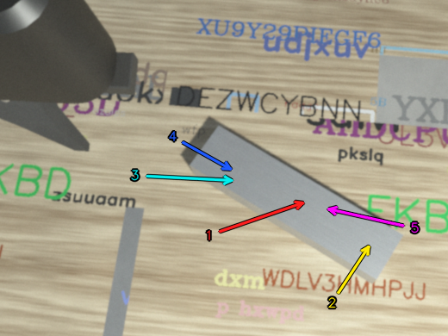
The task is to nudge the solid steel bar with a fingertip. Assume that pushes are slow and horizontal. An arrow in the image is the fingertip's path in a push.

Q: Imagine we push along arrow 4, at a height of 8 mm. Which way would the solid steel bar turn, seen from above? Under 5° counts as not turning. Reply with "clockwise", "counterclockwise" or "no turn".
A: no turn
